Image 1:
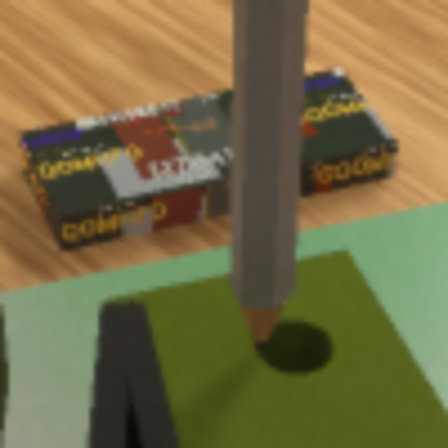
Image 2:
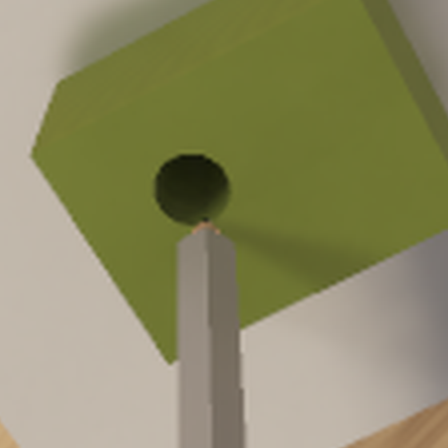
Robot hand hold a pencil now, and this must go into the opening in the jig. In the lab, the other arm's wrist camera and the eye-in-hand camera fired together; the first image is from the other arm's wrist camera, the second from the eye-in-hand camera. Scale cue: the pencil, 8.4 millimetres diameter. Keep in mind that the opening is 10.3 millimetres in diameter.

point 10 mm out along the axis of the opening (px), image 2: (188, 218)
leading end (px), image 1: (260, 349)
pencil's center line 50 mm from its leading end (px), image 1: (269, 44)
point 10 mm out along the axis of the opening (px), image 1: (299, 290)
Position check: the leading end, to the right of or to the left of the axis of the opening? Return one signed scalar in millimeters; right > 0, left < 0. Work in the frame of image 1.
-4.6
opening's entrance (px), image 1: (295, 346)
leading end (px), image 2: (205, 221)
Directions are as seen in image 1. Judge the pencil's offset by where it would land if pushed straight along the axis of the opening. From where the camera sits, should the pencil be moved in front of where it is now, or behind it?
behind
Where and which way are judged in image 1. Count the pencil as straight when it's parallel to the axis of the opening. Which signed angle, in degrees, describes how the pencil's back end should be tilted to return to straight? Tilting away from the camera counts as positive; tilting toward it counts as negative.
+3°
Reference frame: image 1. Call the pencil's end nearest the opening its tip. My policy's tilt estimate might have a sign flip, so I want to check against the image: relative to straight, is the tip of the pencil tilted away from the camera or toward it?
The tip is tilted away from the camera.
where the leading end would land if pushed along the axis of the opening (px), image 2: (205, 220)
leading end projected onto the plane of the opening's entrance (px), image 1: (260, 350)
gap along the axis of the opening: 0.2 mm
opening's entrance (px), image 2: (192, 190)
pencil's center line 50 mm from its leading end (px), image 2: (210, 398)
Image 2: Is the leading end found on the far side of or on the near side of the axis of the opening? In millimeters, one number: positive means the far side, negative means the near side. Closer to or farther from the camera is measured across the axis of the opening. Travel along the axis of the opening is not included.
4.1
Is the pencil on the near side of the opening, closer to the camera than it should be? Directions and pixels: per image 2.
No
